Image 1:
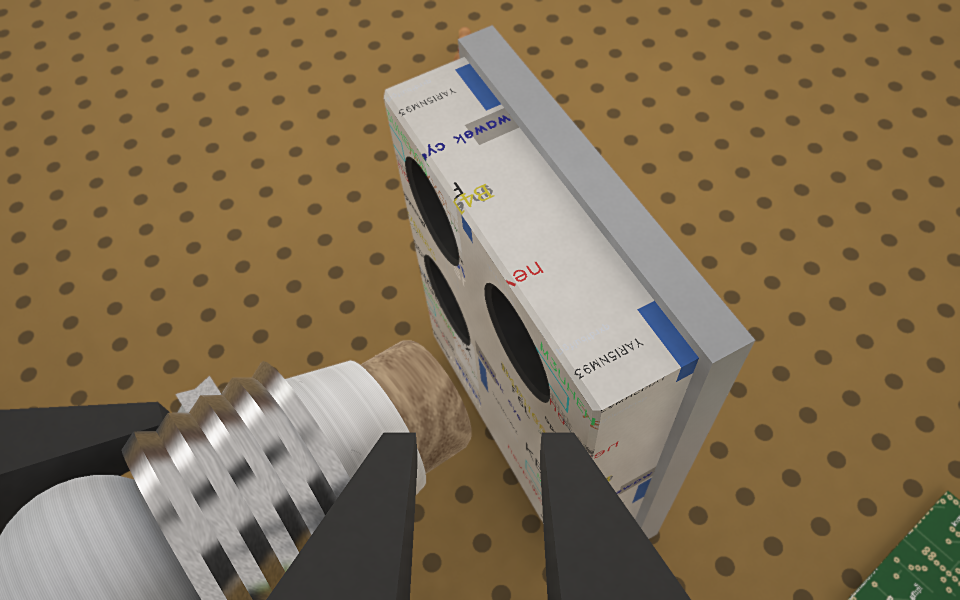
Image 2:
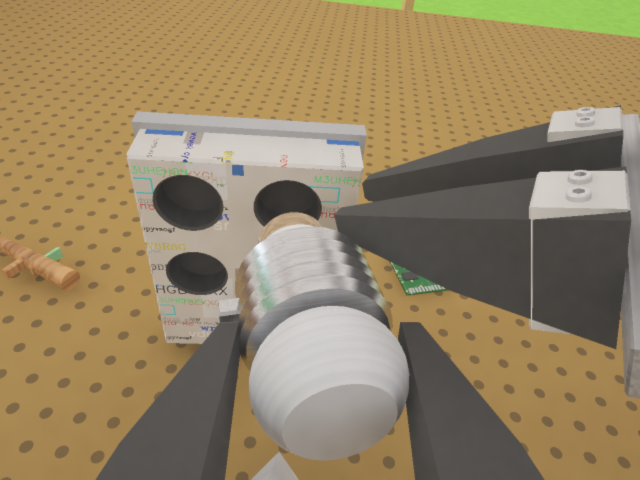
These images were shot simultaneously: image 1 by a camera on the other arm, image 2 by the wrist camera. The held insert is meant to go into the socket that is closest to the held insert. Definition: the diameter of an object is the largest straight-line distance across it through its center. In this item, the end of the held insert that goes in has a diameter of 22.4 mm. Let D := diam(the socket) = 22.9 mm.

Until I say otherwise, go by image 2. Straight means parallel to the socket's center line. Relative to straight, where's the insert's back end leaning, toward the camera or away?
It's leaning toward the camera.
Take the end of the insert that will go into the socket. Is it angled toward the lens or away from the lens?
Away from the lens
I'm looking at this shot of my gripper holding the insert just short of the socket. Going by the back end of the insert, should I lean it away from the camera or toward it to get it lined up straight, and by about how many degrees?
Away from the camera, 8°
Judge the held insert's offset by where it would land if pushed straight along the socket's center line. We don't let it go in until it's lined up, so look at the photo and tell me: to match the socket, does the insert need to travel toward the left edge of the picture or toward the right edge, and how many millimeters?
Toward the left edge, 2 mm
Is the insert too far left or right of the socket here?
right
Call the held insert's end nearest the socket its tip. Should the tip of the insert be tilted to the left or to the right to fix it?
The tip should be tilted to the right.
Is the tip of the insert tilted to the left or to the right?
The tip is tilted to the left.
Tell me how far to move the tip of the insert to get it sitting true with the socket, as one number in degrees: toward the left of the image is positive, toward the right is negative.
-9°
